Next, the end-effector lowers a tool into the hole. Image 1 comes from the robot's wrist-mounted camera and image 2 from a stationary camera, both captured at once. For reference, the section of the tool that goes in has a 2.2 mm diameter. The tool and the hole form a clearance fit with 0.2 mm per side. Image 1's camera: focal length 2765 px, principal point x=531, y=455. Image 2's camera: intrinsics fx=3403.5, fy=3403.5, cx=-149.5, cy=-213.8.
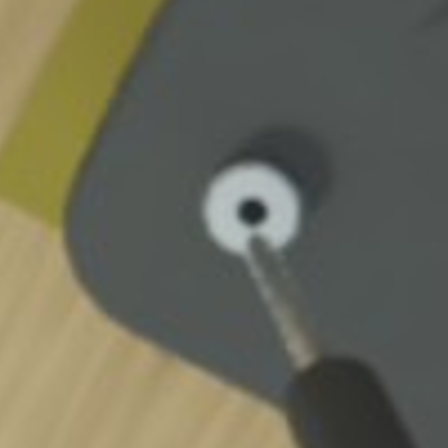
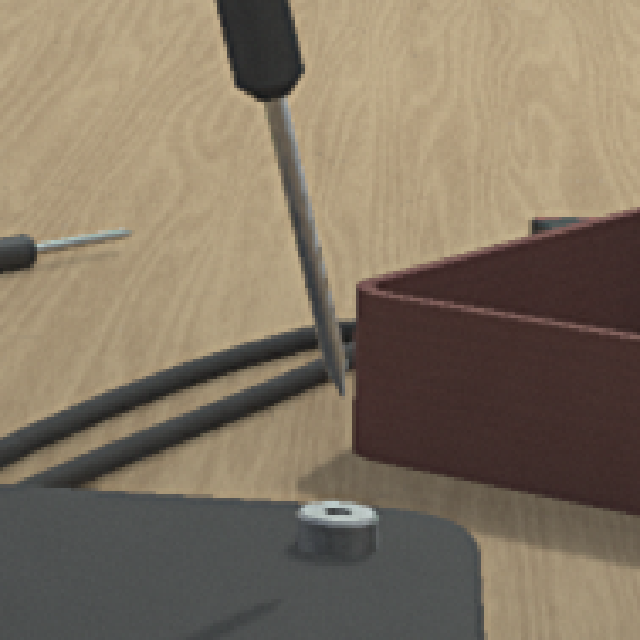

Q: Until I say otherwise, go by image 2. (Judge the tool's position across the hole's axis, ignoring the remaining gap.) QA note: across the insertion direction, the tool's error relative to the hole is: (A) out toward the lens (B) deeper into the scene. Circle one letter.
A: A
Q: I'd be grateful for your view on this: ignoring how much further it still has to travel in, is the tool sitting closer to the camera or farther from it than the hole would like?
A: closer
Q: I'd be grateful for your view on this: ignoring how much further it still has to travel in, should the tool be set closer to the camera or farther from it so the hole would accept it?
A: farther
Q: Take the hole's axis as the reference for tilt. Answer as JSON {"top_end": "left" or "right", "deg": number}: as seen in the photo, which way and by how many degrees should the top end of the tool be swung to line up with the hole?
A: {"top_end": "right", "deg": 13.7}
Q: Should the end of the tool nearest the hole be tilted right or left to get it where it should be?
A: left
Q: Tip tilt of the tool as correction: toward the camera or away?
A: As correction, the tip should be tilted 6.0° toward the camera.
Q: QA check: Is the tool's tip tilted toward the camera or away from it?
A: The tip is tilted 6.0° away from the camera.
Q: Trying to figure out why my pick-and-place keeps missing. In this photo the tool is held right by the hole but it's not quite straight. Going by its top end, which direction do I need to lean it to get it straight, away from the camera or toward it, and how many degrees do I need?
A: Away from the camera, 6.0°
